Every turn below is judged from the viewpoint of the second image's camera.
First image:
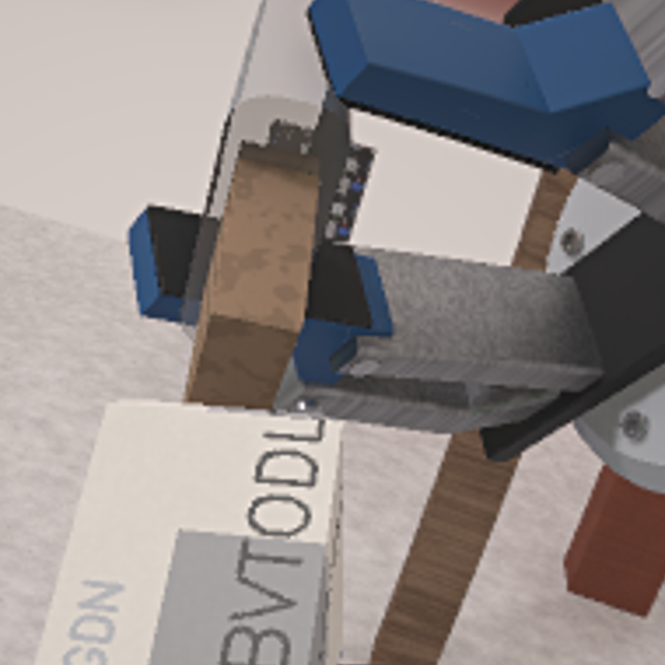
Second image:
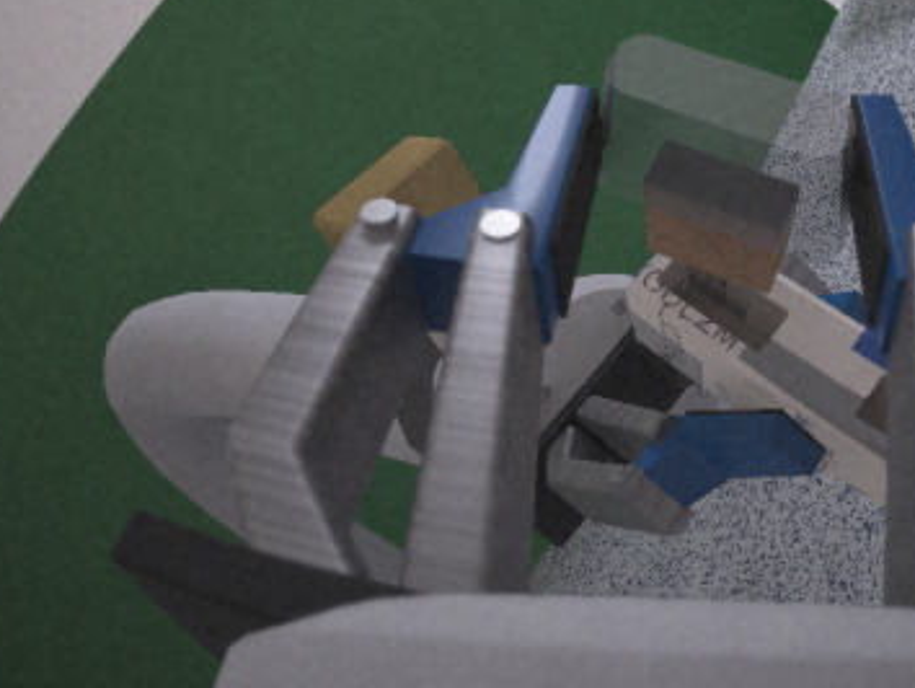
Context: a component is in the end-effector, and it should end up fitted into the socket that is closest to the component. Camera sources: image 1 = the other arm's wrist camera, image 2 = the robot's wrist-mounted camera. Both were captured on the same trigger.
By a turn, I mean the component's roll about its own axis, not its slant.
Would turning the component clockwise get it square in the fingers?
No
